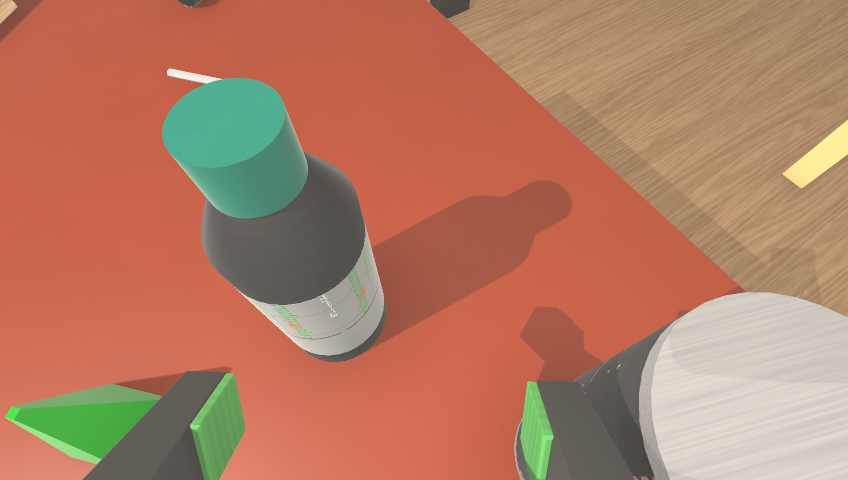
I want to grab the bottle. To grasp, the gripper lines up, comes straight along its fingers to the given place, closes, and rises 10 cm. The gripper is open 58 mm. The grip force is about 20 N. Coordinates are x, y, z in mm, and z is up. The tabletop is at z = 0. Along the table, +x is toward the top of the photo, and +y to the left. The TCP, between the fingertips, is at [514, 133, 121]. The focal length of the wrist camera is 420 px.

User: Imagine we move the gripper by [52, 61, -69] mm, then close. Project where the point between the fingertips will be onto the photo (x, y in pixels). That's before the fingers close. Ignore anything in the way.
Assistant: [256, 291]

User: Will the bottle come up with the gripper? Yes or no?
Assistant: No

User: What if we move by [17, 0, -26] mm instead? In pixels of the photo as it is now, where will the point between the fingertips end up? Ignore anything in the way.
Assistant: [393, 350]
